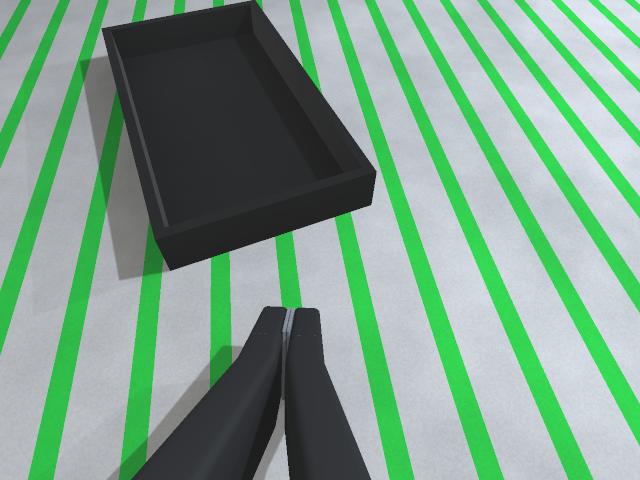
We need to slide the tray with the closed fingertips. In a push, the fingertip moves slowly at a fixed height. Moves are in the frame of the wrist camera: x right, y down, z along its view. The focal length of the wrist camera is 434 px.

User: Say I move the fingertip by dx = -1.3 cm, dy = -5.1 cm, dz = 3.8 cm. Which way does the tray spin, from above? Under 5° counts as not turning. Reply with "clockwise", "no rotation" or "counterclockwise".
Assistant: no rotation

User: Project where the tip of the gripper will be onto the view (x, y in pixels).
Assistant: (264, 186)

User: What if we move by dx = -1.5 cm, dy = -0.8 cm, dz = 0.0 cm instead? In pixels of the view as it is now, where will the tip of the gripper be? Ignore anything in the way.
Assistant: (240, 314)

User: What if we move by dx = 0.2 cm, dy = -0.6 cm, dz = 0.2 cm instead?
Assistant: (297, 319)
